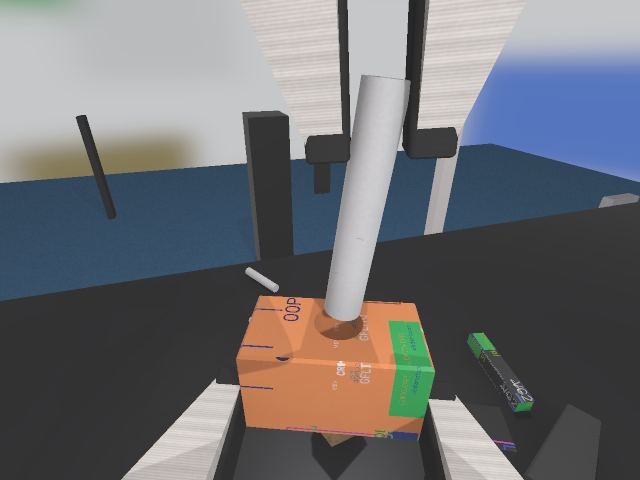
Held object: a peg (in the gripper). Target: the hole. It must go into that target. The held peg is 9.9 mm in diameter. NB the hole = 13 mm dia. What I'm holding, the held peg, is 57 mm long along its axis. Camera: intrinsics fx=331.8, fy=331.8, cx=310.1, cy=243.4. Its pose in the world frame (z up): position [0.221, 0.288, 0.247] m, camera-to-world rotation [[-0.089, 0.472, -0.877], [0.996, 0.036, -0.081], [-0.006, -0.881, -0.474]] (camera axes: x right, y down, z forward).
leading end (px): (342, 308)
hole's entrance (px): (338, 322)
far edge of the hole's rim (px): (339, 306)
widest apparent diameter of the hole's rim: 49 px
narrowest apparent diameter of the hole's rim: 33 px
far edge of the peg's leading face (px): (342, 297)
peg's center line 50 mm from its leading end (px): (379, 117)
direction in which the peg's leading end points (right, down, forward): [-0.10, 0.87, 0.48]
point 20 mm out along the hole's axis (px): (341, 257)
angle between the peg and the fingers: 11 deg

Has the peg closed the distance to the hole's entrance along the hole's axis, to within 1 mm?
yes
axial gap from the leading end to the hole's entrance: 0.7 mm
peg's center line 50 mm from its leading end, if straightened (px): (351, 115)
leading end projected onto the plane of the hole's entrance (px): (342, 310)
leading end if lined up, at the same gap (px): (338, 320)

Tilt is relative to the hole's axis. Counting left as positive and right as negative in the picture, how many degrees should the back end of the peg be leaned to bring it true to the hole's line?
6°

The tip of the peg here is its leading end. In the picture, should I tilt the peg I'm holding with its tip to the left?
No

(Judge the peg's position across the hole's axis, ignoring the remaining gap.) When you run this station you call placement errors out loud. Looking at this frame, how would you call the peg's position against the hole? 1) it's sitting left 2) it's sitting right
2

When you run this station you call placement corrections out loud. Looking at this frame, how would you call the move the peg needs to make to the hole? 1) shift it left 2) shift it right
1

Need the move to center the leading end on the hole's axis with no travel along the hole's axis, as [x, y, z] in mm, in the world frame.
[4.9, -0.9, 0.0]

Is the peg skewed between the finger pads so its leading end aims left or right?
left

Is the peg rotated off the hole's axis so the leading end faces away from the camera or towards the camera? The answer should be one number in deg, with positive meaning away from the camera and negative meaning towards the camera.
0

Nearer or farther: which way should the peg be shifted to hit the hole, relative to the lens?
Nearer

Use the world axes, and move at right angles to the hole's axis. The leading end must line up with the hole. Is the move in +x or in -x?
+x

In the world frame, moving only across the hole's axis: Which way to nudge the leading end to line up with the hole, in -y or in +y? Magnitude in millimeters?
-y, 0.9 mm
